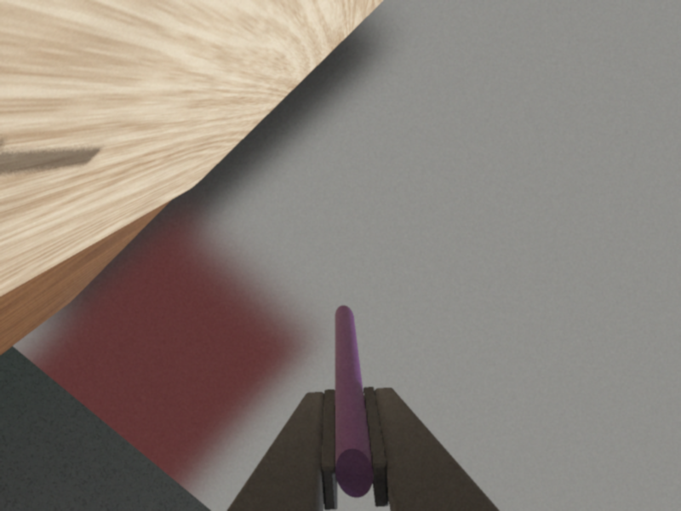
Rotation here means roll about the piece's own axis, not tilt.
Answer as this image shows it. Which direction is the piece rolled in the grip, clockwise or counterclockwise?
Counterclockwise
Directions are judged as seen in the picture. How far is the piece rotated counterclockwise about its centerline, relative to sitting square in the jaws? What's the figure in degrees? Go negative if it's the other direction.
6
